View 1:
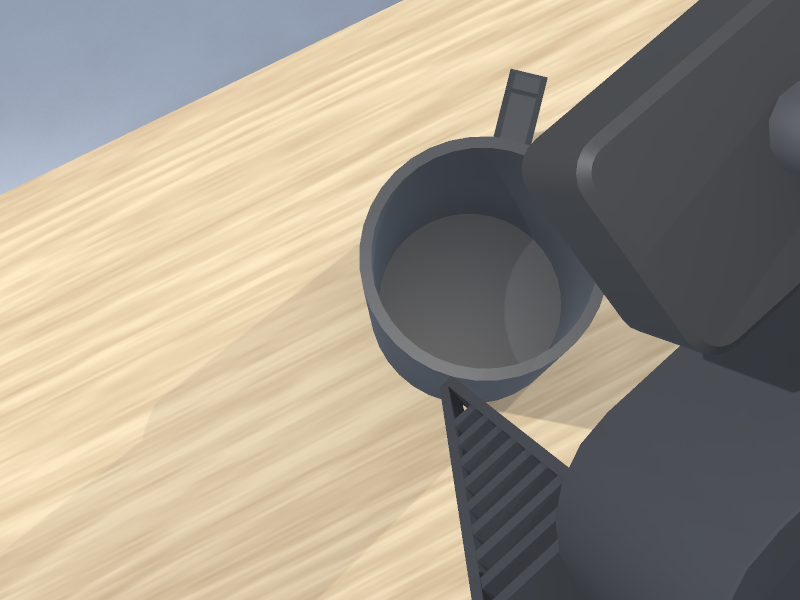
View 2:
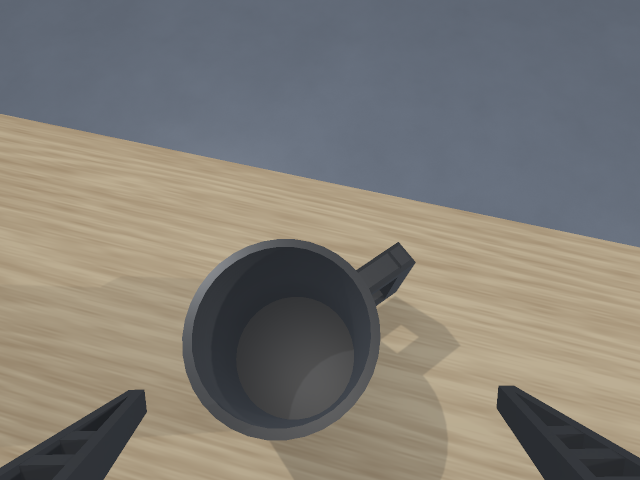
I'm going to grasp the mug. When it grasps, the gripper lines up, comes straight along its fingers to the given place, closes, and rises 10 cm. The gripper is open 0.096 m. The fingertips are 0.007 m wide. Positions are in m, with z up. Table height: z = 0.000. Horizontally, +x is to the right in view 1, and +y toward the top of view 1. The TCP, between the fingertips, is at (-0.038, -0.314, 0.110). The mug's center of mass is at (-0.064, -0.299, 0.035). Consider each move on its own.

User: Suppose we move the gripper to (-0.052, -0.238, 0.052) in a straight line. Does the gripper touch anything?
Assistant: Yes.

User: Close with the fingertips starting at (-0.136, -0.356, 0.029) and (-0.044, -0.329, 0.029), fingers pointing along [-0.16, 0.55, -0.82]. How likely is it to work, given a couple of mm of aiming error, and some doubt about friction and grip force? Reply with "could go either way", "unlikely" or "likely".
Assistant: unlikely

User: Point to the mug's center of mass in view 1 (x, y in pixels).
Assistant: (479, 268)

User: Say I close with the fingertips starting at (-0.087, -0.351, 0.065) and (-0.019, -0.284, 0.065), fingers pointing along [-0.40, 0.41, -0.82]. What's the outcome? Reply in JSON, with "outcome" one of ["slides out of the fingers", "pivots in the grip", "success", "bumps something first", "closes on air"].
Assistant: {"outcome": "success"}

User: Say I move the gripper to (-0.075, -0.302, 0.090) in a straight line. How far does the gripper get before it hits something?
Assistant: All the way

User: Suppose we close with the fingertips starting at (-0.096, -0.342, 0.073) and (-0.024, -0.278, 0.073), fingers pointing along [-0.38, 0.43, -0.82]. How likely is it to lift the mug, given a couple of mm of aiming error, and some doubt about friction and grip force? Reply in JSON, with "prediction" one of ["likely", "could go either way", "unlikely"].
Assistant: {"prediction": "likely"}

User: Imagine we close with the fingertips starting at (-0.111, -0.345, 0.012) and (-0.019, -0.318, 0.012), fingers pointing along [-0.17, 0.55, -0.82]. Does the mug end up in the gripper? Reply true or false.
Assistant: false

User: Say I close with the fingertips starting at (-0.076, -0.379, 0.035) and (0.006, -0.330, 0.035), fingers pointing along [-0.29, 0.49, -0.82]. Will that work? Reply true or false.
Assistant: false

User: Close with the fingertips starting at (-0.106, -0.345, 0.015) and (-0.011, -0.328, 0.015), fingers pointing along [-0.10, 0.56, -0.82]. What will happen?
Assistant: It slips out as the fingers close.

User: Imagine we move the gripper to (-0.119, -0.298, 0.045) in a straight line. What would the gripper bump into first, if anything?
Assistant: The mug

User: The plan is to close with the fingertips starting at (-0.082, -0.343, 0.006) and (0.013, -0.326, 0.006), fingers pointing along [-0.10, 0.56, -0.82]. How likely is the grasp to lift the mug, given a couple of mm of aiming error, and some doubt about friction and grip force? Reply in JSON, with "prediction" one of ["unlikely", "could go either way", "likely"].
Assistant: {"prediction": "unlikely"}

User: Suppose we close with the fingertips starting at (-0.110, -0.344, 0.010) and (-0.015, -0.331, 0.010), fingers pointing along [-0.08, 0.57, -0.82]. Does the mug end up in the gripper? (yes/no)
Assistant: no

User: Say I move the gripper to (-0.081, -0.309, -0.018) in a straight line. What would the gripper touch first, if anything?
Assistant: The mug

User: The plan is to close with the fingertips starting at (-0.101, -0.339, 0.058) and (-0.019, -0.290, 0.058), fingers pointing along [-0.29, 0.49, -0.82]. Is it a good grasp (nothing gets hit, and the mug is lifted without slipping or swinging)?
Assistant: Yes
